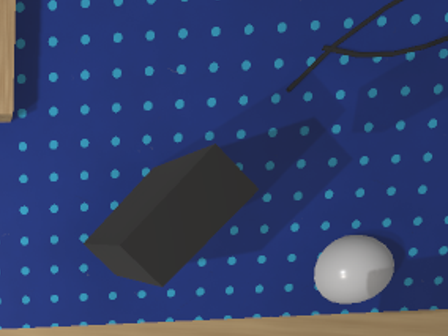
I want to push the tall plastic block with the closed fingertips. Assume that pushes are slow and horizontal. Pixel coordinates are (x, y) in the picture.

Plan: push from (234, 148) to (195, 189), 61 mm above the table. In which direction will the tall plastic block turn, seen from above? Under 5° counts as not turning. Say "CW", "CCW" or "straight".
straight
